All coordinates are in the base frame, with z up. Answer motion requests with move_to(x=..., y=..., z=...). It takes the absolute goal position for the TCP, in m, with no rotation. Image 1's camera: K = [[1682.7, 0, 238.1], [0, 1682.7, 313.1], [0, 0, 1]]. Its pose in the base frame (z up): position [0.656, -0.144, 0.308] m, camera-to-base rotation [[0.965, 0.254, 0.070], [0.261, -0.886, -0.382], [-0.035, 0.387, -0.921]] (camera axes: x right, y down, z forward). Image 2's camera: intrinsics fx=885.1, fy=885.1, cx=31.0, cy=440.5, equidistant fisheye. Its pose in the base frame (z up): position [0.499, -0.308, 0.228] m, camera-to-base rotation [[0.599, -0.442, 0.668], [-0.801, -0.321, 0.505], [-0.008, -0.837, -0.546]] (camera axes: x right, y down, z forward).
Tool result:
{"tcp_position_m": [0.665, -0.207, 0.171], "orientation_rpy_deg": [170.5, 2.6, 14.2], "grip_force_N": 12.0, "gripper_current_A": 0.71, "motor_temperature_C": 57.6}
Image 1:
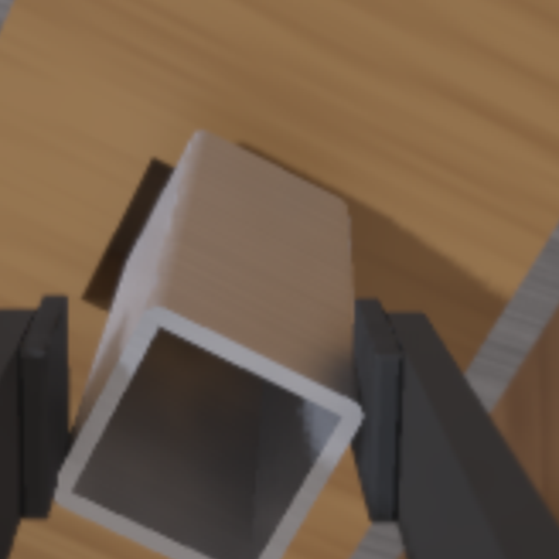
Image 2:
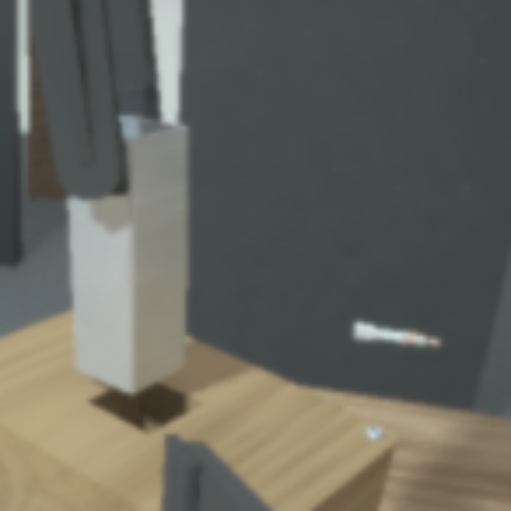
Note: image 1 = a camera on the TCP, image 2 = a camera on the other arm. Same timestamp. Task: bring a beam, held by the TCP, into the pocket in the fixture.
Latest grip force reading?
12.0 N
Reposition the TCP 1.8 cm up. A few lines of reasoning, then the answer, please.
Now at [0.665, -0.207, 0.171]
Move by [0.000, 0.000, 0.018]
x: 0.665 + 0.000 = 0.665
y: -0.207 + 0.000 = -0.207
z: 0.171 + 0.018 = 0.189
=> move_to(x=0.665, y=-0.207, z=0.189)
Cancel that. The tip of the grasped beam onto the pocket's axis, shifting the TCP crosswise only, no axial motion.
move_to(x=0.661, y=-0.214, z=0.171)
